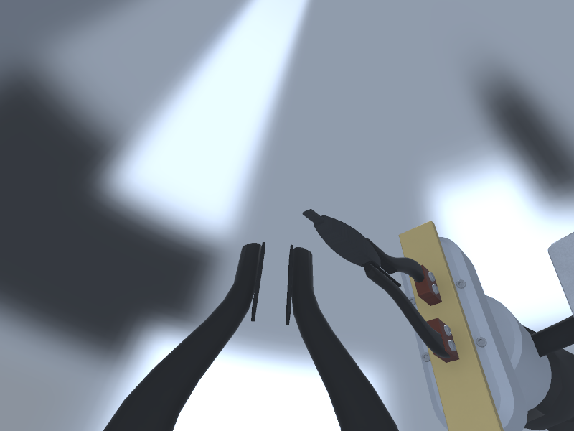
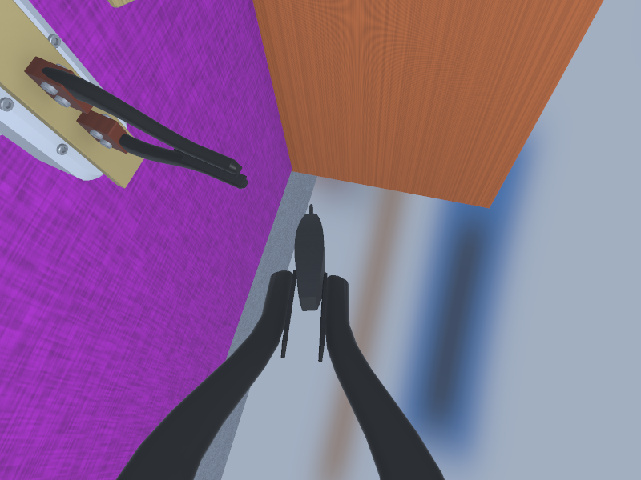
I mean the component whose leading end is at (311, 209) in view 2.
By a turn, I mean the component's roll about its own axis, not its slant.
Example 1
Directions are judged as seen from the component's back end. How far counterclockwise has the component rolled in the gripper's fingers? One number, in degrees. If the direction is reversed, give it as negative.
9
